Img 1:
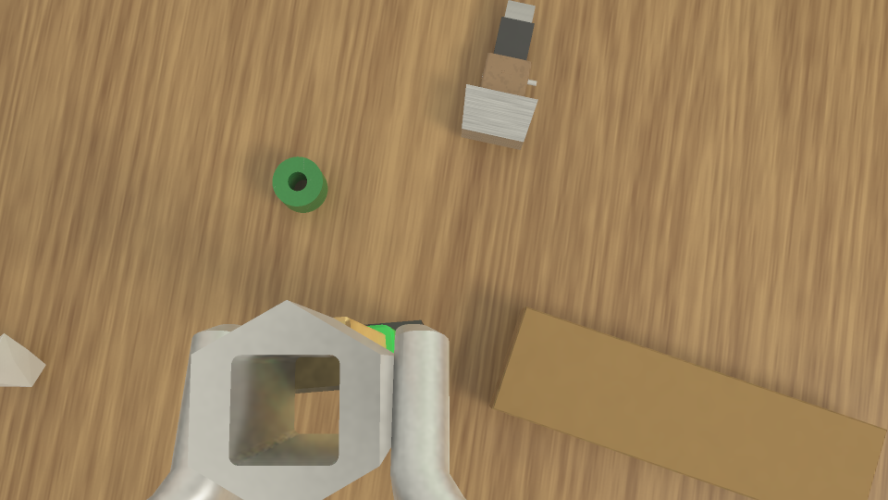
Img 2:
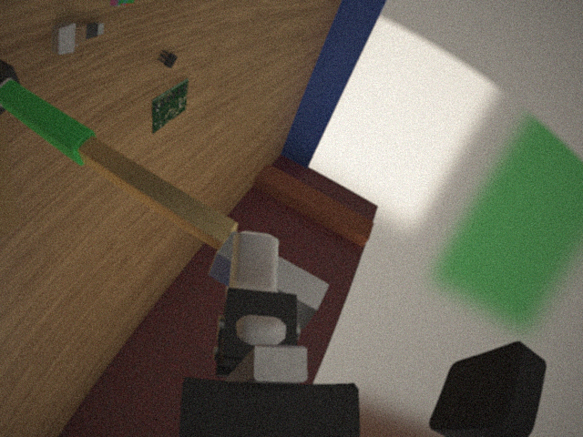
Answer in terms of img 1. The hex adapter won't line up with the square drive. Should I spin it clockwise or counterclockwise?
Spin it 5° counterclockwise.

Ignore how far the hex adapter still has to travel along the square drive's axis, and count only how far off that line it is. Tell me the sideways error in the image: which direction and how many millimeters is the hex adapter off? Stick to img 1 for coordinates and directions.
Right, 2.4 mm

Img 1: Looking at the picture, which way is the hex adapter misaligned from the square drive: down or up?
Down

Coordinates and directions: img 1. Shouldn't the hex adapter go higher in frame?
Yes
